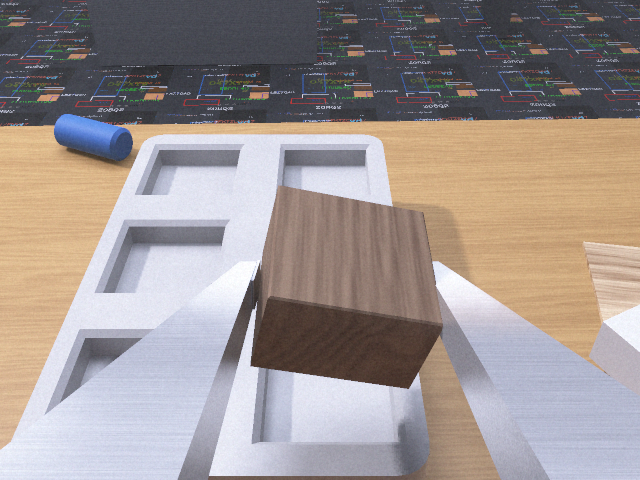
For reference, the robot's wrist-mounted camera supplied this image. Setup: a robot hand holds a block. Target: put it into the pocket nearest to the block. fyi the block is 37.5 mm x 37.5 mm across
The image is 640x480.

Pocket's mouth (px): (328, 381)
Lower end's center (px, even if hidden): (330, 316)
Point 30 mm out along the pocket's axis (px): (329, 310)
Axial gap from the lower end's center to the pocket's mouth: 35.3 mm
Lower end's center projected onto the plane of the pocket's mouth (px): (328, 402)
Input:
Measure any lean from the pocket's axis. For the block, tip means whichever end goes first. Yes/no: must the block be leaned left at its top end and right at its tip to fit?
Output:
yes
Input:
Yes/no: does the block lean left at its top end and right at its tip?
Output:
no
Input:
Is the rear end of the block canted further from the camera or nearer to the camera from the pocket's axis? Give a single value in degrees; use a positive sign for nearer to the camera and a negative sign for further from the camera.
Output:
3
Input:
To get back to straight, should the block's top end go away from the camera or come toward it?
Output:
Away
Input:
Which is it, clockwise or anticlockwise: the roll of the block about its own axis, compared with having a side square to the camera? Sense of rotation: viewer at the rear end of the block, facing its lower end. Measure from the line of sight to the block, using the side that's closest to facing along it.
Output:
Anticlockwise
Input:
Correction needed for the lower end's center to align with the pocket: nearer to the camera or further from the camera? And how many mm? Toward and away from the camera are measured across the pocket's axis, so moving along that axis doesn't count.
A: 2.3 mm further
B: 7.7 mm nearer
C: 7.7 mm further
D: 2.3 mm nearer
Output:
C
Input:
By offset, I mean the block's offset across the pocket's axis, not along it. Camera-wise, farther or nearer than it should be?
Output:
Nearer
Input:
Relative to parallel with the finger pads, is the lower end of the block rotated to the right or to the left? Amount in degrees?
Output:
13° left
